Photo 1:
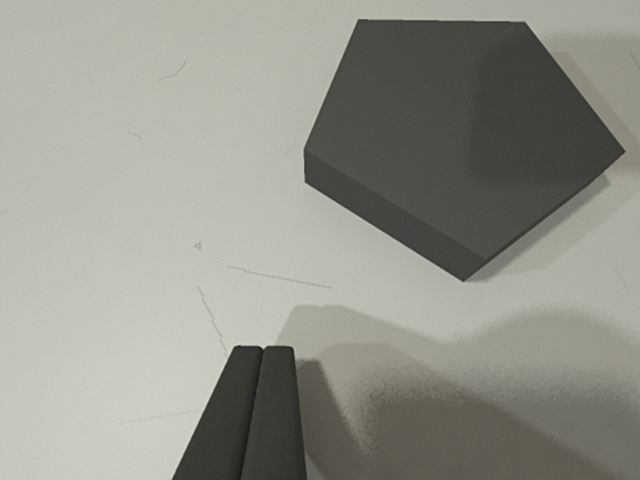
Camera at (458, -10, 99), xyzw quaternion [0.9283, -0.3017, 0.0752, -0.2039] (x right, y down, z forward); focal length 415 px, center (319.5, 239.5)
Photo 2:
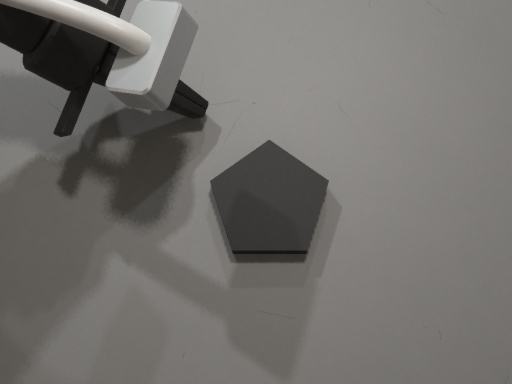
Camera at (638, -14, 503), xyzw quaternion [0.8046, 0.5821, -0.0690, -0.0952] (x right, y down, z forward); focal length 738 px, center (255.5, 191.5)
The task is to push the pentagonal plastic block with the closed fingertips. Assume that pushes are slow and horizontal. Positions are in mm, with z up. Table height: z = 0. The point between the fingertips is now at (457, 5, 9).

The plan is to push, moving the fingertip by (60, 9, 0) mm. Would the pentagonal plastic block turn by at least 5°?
Yes

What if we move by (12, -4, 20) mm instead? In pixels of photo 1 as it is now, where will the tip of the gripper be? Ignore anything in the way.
(323, 329)

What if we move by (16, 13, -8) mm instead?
(295, 288)
